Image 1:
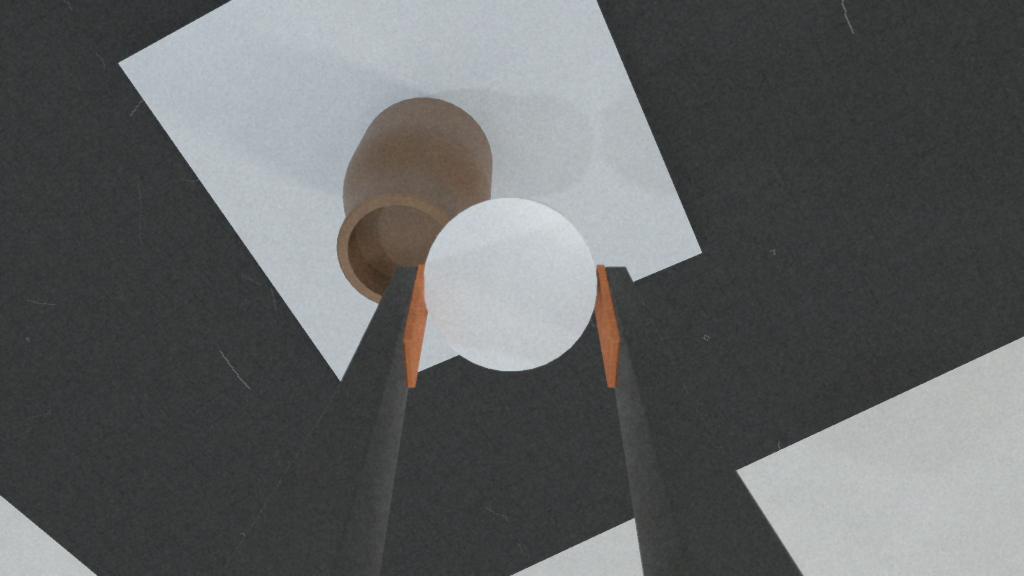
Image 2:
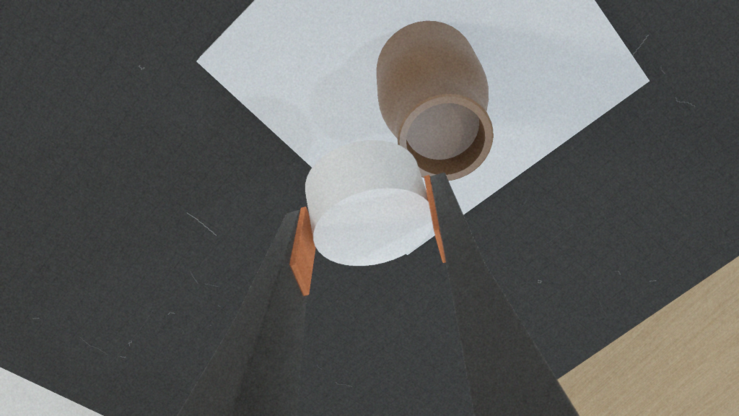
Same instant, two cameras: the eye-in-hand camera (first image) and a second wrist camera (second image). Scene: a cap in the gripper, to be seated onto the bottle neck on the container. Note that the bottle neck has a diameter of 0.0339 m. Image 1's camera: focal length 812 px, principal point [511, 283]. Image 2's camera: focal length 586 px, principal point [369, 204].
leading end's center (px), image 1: [516, 275]
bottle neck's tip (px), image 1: [400, 254]
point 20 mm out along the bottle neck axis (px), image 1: [390, 289]
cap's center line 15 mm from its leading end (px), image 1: [511, 282]
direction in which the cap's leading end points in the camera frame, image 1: [0.09, -0.11, 0.99]
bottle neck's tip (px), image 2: [445, 140]
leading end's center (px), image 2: [362, 181]
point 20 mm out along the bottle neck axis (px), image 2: [453, 166]
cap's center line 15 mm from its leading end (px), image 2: [370, 215]
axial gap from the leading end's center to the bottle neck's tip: 14 mm
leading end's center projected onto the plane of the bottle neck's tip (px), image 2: [362, 163]
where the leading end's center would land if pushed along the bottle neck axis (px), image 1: [516, 252]
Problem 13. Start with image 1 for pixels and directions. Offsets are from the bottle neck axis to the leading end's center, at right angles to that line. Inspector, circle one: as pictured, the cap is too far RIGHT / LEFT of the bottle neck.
Right
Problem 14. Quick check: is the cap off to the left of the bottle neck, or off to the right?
It's off to the right.
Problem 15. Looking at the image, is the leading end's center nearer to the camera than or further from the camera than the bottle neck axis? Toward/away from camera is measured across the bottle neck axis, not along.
nearer
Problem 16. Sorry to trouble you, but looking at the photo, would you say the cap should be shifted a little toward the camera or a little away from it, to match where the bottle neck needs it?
away
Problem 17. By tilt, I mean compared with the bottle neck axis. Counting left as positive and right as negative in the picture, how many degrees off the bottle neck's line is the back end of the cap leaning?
8.0°
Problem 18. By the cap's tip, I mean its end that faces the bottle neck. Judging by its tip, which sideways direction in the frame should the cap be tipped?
Left
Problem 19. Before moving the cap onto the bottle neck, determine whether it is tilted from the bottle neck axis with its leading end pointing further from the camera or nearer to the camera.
further
